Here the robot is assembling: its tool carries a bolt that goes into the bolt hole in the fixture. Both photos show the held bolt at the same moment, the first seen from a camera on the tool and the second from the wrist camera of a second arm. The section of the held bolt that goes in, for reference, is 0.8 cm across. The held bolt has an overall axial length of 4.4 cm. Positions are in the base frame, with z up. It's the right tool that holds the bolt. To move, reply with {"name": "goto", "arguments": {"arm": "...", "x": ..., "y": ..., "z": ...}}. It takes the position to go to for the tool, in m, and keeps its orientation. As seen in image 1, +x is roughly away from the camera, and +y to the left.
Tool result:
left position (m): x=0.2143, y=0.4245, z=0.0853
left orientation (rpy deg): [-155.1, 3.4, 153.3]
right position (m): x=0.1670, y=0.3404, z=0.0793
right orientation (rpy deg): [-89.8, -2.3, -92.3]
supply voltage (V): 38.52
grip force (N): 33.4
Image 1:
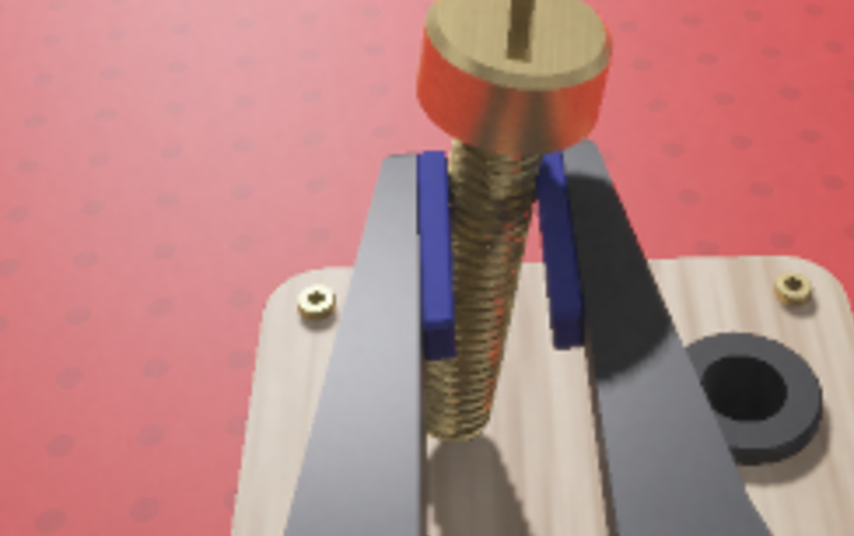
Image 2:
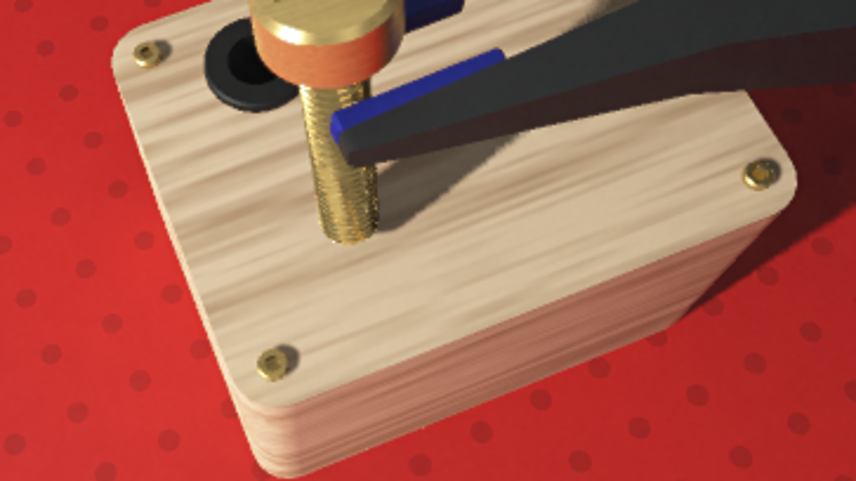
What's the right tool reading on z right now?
0.0793
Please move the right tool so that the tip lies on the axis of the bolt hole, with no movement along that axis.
{"name": "goto", "arguments": {"arm": "right", "x": 0.1674, "y": 0.3122, "z": 0.0793}}
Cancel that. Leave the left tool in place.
{"name": "goto", "arguments": {"arm": "left", "x": 0.2143, "y": 0.4245, "z": 0.0853}}
